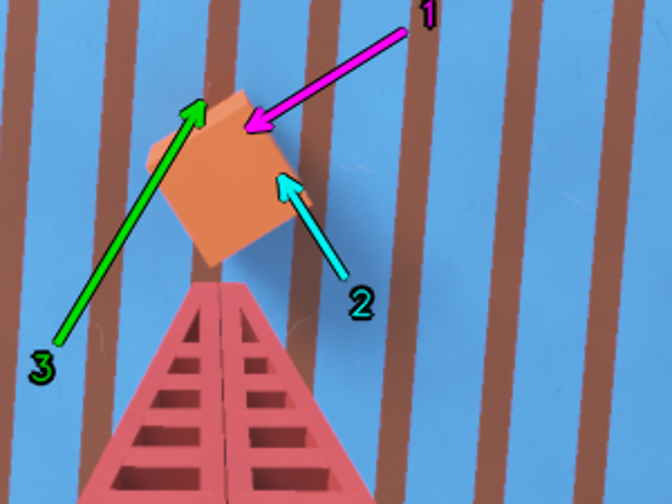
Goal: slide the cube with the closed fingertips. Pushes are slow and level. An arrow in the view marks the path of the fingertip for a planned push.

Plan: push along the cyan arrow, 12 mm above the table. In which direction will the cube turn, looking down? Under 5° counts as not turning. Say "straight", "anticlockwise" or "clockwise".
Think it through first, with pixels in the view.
The push goes from (344, 276) to (282, 178).
In the view, it goes mostly up.
The center of mass is at (227, 173).
The push's line passes right of the center of mass.
Pushing up, right of the center of mass, turns it counterclockwise.
Answer: anticlockwise
